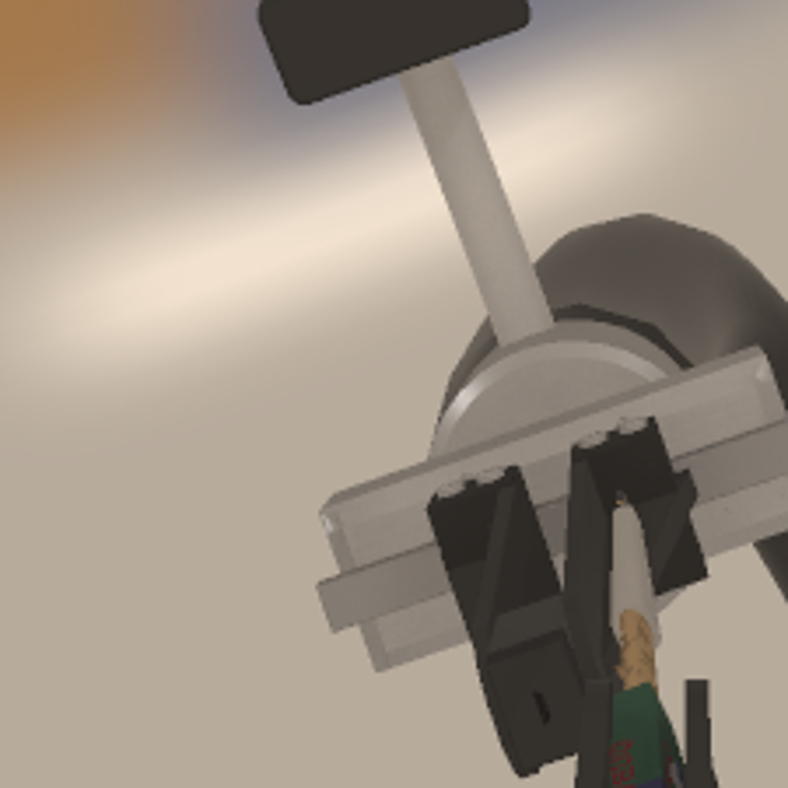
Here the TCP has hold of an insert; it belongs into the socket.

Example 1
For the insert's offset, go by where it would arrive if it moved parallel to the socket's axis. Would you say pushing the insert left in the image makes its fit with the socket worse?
No
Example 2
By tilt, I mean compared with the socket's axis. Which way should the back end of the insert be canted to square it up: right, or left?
It should be canted left.
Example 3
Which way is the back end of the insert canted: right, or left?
It's canted right.
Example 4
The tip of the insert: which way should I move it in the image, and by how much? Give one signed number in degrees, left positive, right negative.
-2°
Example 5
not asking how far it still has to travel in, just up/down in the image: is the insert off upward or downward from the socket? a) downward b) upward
b
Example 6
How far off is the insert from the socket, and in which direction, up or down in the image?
27.4 mm up
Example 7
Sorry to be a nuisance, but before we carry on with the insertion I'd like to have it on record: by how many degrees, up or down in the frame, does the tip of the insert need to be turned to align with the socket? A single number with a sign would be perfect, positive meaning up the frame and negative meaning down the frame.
-17°
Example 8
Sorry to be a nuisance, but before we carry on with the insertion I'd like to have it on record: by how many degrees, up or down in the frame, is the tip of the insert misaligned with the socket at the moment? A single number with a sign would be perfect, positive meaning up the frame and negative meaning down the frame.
+17°
